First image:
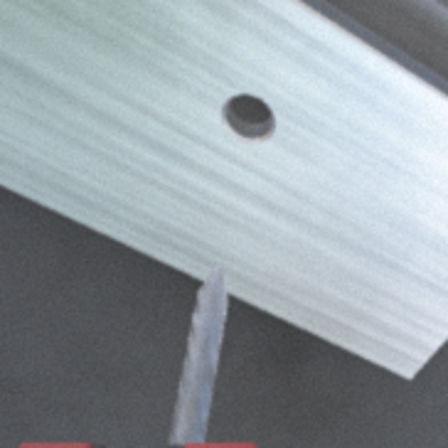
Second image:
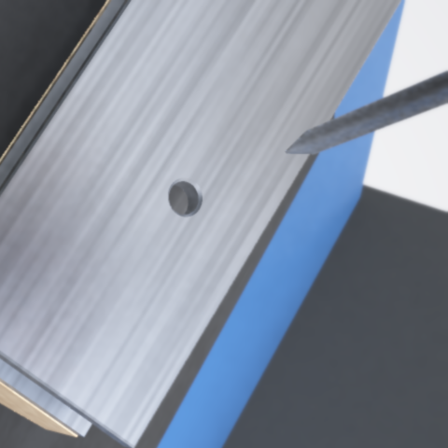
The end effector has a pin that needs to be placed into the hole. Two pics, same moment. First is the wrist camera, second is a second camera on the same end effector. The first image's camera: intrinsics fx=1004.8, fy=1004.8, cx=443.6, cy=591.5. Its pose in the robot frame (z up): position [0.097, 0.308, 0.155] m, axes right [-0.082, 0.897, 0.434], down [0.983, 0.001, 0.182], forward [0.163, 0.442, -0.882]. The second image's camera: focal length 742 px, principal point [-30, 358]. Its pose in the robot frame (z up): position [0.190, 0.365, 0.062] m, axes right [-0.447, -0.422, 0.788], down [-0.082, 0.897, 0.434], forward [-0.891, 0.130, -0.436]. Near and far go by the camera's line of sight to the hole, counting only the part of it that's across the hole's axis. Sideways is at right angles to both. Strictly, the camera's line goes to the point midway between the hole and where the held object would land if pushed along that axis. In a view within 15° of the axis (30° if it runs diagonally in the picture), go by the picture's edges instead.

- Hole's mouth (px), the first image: [248, 119]
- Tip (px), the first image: [218, 267]
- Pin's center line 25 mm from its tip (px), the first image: [186, 439]
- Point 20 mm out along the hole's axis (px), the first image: [229, 222]
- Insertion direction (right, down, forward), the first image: [0.00, -0.84, 0.54]
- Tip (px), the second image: [286, 151]
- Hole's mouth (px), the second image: [185, 197]
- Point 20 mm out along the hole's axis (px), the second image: [259, 168]
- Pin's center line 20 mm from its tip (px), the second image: [407, 103]
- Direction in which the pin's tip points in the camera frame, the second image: [-0.26, 0.00, 0.97]
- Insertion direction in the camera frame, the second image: [-0.27, 0.00, 0.96]
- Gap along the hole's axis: 0.0267 m
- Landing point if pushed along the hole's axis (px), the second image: [181, 193]
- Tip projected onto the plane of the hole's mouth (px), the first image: [244, 124]
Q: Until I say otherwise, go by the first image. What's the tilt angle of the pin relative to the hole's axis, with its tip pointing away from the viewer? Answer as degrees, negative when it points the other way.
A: 0
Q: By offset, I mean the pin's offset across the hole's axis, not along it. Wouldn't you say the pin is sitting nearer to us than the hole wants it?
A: No
